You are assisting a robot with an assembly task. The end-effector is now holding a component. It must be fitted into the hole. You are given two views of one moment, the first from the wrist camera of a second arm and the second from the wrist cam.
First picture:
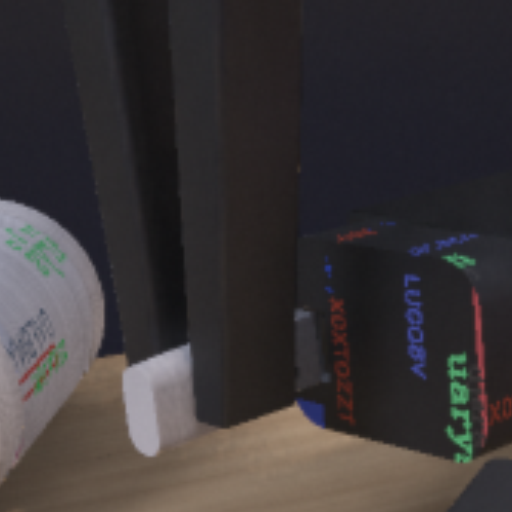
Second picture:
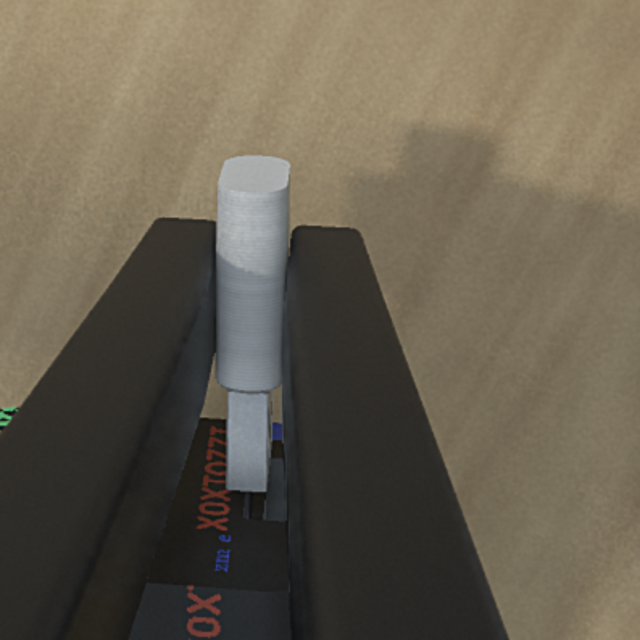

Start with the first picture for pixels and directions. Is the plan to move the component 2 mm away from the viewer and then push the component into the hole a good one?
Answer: Not yet. Tilt the component's tail end 3° toward the top of the picture, pivoting on its tip. Then make that move, and slide it straight in.
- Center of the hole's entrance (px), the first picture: (317, 345)
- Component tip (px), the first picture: (309, 345)
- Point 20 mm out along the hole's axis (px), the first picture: (222, 375)
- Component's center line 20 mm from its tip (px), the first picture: (214, 382)
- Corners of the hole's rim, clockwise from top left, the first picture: (304, 306), (324, 310), (330, 383), (310, 378)
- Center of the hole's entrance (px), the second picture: (267, 487)
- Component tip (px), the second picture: (249, 465)
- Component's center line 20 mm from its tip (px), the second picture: (252, 298)
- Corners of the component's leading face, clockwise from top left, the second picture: (234, 438), (272, 440), (266, 494), (225, 491)
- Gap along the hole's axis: 3 mm
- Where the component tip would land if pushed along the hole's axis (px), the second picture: (249, 492)
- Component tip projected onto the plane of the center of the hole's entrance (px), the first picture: (325, 340)
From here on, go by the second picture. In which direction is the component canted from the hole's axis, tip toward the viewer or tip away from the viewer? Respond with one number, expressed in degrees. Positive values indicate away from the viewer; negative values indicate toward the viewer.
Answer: -3
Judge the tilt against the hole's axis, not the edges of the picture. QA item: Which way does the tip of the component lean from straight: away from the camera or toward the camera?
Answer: The tip leans 3° toward the camera.
